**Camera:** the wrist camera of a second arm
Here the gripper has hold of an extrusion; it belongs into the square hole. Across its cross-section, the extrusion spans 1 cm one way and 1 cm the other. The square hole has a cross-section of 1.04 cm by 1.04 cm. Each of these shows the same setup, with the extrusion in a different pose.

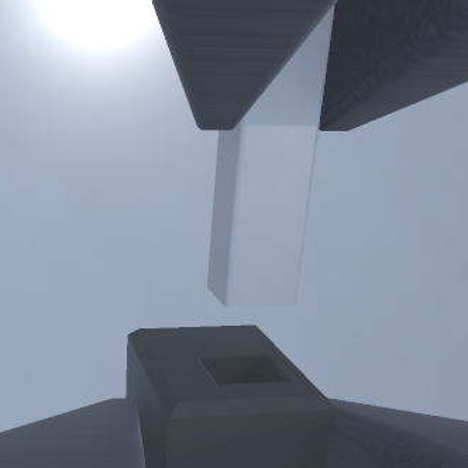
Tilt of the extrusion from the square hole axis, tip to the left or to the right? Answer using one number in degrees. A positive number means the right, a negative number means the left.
0
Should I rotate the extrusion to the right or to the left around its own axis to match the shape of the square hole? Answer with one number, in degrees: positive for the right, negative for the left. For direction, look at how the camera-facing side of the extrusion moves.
0
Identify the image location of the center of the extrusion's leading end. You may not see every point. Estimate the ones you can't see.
[249, 295]
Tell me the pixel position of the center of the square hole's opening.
[242, 367]
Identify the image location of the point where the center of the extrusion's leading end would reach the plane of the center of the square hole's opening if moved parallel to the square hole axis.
[242, 367]
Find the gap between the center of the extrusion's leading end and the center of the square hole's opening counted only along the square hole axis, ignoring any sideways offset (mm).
11

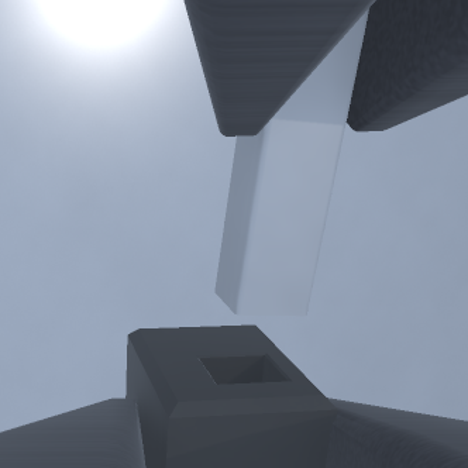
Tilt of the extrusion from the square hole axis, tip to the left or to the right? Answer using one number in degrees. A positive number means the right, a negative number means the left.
-3
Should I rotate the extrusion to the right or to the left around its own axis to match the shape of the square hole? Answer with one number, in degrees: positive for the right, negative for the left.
-1
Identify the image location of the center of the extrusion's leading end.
[259, 303]
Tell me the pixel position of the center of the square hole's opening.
[242, 367]
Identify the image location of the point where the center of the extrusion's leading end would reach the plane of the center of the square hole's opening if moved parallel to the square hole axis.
[251, 377]
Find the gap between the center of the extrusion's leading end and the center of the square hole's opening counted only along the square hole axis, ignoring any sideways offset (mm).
11

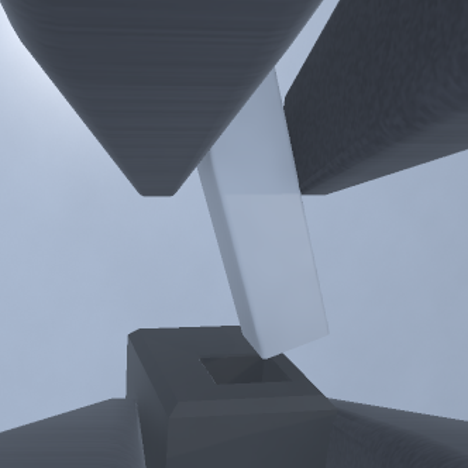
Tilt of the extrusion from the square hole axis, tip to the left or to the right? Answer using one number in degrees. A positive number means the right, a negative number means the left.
18
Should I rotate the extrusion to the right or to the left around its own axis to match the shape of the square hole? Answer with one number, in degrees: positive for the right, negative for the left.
0
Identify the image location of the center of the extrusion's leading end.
[284, 333]
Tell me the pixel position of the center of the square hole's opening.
[242, 367]
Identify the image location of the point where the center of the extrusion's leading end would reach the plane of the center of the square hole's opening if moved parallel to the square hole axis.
[280, 365]
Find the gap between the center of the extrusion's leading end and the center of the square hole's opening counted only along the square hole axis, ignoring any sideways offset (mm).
5

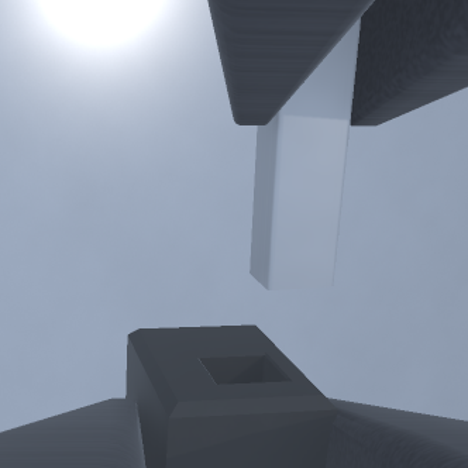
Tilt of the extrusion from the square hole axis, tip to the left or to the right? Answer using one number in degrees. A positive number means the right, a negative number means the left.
3
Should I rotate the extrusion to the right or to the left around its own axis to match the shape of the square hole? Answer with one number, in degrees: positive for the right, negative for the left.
2
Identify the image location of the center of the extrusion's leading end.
[290, 279]
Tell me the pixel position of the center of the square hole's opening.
[242, 367]
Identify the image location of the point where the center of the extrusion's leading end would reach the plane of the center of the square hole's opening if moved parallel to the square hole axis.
[281, 346]
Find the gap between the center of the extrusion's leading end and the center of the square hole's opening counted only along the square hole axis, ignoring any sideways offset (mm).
11
